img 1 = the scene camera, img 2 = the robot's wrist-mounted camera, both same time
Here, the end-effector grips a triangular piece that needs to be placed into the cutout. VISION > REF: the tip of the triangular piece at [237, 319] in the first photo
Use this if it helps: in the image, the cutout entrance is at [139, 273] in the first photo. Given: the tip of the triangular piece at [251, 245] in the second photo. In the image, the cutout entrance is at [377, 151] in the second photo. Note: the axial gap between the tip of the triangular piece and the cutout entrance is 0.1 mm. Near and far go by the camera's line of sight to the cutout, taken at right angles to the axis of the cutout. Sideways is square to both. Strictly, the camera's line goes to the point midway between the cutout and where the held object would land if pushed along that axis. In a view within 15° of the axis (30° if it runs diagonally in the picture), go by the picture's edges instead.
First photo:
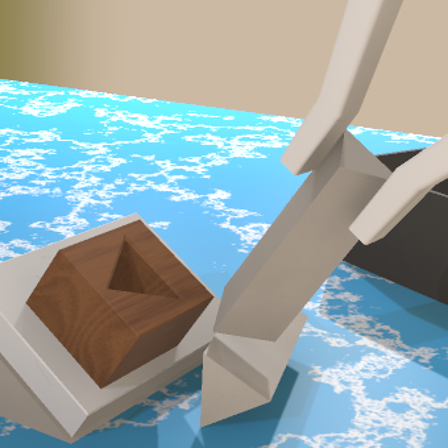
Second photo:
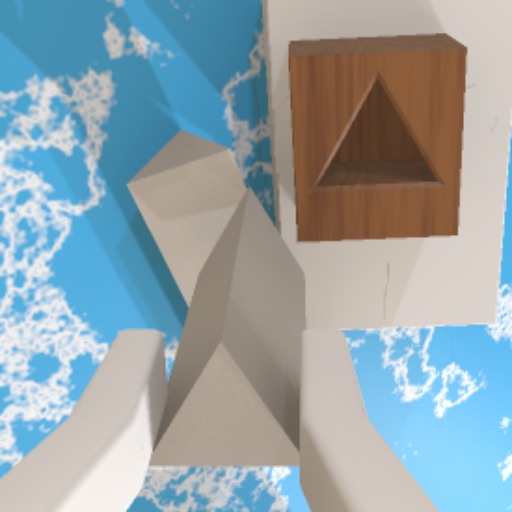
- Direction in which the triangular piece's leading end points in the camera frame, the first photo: [-0.49, 0.73, 0.47]
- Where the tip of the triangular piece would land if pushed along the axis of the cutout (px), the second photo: [251, 245]
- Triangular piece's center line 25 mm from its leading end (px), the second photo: [244, 287]
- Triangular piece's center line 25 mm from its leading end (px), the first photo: [275, 271]
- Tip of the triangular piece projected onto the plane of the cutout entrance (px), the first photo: [237, 320]
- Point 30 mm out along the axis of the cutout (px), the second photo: [392, 190]
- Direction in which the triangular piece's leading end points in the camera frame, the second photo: [0.00, -0.43, 0.90]
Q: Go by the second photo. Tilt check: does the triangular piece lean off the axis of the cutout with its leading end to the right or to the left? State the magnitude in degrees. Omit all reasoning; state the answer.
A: 0°
